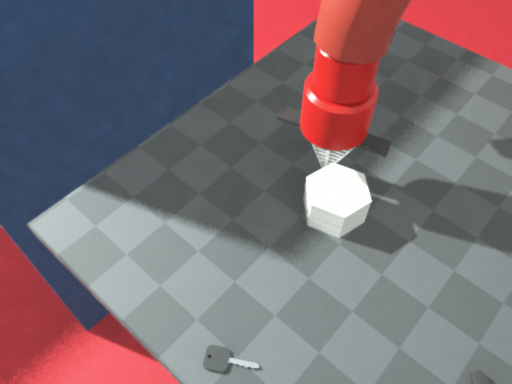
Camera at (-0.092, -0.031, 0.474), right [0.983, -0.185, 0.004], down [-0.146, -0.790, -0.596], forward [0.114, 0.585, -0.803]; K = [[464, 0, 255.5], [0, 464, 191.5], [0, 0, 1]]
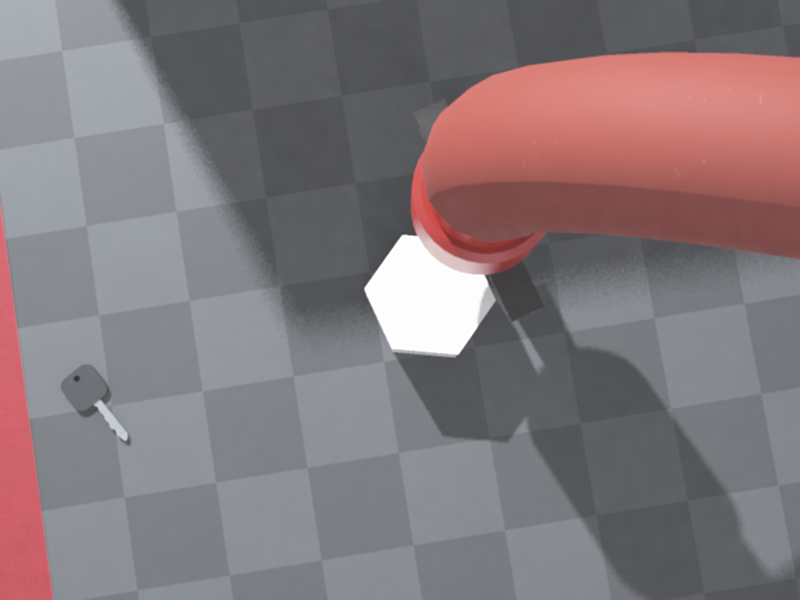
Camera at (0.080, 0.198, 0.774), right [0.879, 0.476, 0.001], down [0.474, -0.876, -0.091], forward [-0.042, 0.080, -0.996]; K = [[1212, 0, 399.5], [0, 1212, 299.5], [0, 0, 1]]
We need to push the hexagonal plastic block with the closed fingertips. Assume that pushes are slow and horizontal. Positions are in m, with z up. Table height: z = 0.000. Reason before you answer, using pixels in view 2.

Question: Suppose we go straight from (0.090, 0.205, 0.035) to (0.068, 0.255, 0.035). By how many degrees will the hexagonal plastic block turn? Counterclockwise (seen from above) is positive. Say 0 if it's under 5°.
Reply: Center of mass: (429, 297)
Path: (418, 408) to (426, 318)
Looking along the push, its line passes 0.001 m left of the center of mass.
That leaves almost no lever to turn it.
Answer: 0
